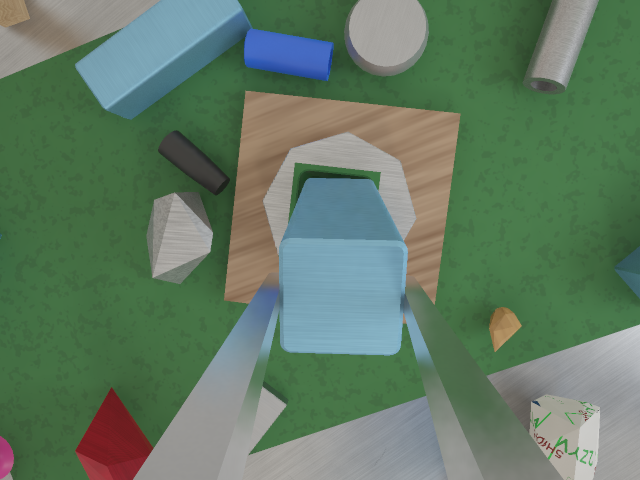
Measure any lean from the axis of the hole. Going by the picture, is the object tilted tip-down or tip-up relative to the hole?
tip-up
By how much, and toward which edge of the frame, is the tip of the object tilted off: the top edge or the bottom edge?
12.8° toward the top edge
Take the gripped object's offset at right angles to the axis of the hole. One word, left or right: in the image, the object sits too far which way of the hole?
right
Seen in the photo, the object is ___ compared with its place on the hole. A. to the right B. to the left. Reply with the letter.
A
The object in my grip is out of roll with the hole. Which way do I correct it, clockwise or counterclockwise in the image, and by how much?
Clockwise, by 5.2°.
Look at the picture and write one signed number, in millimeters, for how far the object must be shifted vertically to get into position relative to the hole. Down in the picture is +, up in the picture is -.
-0.8 mm
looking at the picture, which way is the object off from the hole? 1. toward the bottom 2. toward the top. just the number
1
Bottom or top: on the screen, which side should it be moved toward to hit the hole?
top
